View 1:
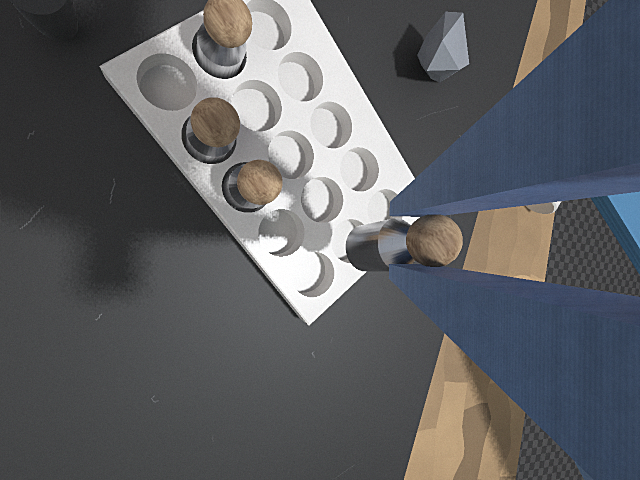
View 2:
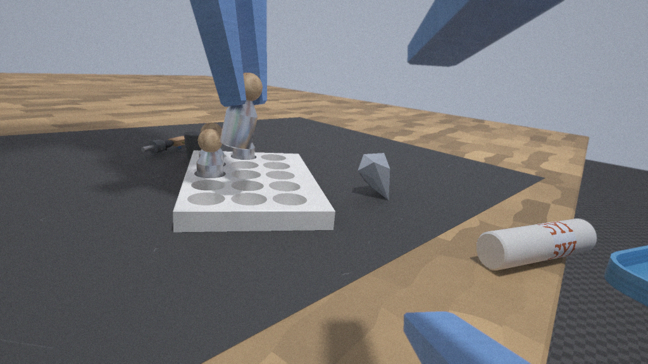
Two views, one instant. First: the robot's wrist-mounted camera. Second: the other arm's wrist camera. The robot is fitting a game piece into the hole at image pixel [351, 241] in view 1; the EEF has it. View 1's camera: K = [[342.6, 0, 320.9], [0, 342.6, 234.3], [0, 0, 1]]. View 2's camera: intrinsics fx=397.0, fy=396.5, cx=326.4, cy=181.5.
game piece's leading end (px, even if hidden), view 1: (364, 248)
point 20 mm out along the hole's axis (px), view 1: (372, 244)
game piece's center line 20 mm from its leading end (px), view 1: (399, 244)
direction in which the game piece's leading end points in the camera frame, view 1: [-0.50, 0.10, 0.86]
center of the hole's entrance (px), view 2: (249, 198)
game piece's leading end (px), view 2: (235, 145)
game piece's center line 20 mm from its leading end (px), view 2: (242, 112)
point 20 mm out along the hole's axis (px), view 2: (250, 167)
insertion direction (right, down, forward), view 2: [-0.09, 0.95, 0.30]
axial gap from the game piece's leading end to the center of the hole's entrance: 31.4 mm
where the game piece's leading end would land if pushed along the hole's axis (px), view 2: (233, 195)
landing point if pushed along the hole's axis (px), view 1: (330, 242)

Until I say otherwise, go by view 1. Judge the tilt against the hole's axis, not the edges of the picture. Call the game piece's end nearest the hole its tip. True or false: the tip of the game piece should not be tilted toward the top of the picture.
False

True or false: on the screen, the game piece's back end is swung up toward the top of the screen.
True

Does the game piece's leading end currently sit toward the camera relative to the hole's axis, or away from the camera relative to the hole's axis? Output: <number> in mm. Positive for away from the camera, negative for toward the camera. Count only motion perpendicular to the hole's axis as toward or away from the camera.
-10.7

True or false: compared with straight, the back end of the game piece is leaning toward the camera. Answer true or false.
false

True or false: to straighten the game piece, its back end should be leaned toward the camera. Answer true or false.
true
